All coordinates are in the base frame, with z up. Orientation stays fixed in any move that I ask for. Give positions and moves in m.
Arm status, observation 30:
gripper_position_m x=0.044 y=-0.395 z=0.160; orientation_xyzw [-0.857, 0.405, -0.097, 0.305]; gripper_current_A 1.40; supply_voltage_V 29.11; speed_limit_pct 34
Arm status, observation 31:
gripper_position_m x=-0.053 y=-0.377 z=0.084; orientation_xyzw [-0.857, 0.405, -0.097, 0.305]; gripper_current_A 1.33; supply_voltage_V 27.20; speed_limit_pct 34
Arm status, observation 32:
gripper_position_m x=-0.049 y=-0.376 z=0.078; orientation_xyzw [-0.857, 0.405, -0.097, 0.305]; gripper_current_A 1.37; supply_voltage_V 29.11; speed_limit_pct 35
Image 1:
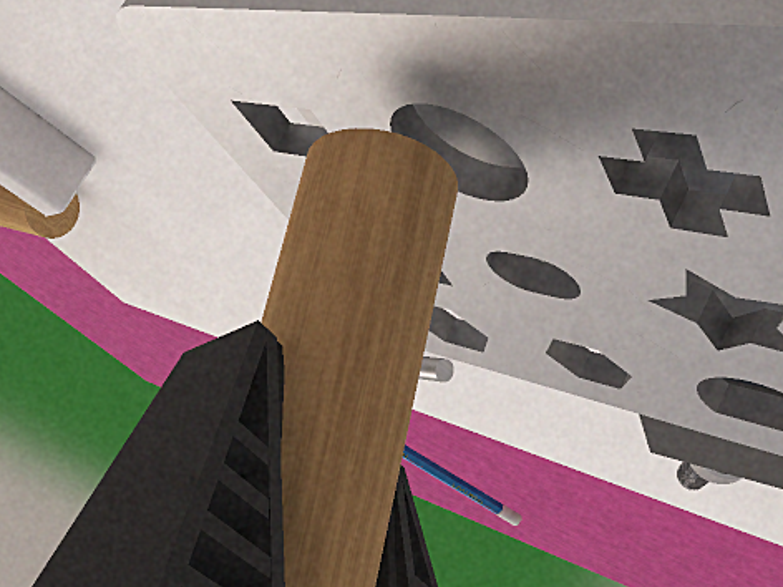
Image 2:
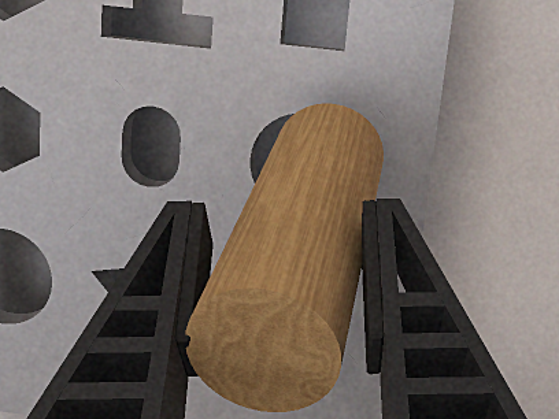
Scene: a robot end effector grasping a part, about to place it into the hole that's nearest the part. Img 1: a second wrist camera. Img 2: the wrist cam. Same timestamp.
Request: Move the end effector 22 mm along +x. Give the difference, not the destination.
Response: x=0.022 y=0.000 z=0.000
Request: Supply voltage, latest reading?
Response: 29.11 V
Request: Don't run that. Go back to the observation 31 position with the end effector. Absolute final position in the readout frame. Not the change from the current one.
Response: x=-0.053 y=-0.377 z=0.084
